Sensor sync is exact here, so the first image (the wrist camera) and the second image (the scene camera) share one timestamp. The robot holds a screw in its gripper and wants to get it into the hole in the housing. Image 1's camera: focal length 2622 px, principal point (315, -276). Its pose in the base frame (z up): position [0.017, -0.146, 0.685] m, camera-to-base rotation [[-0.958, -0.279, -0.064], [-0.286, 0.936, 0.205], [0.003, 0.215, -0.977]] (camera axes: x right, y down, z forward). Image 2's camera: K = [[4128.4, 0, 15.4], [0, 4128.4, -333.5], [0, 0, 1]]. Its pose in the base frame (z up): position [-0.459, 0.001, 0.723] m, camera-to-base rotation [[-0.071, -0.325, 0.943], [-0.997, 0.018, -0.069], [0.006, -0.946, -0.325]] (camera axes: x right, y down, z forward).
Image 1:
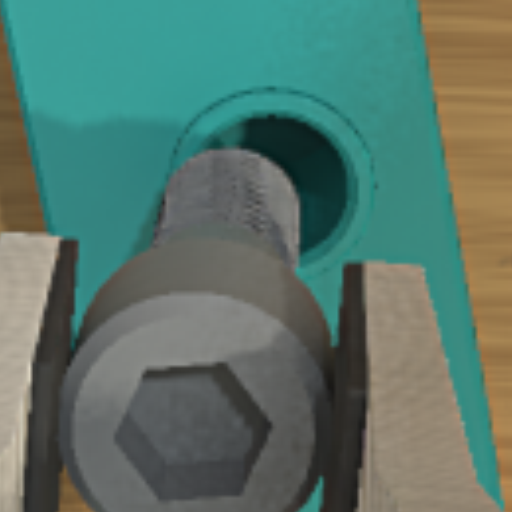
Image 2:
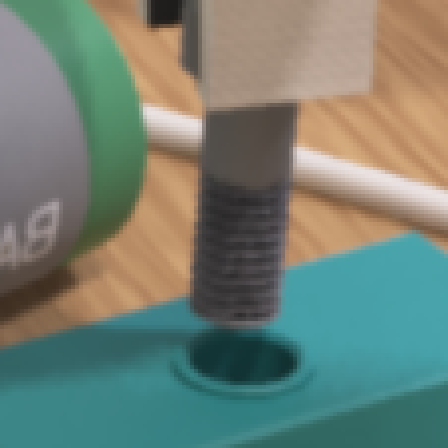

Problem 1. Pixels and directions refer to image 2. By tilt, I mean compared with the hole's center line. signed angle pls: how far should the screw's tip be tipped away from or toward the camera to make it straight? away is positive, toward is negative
+3°
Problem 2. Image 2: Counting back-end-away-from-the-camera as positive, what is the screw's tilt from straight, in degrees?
3 degrees
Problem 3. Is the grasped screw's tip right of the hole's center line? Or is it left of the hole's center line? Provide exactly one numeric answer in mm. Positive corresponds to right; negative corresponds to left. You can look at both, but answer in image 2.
-1
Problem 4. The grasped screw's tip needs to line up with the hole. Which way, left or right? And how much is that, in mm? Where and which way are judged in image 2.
Right, 1 mm
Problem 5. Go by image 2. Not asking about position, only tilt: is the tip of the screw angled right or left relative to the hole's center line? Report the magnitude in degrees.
Left, 3 deg
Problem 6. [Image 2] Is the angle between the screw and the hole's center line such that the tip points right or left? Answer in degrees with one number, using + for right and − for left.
-3
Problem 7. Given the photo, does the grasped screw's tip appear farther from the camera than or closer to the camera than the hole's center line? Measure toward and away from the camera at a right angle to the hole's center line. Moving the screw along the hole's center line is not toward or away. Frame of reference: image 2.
Farther
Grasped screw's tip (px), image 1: (230, 213)
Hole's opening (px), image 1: (271, 191)
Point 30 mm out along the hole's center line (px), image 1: (265, 349)
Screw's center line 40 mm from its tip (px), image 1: (197, 406)
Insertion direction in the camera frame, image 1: [0.00, -0.22, 0.98]
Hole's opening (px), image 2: (244, 355)
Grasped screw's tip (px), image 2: (234, 309)
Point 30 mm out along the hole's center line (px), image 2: (249, 135)
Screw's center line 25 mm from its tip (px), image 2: (250, 122)
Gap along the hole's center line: 5 mm
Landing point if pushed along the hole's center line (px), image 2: (233, 343)
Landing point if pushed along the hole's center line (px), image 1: (232, 191)
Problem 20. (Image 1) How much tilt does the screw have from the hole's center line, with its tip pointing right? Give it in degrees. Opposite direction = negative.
+2
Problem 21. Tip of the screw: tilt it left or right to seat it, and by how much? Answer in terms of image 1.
Left by 2°
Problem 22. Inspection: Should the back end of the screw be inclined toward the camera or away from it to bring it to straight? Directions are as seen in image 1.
The back end should be inclined 4° away from the camera.
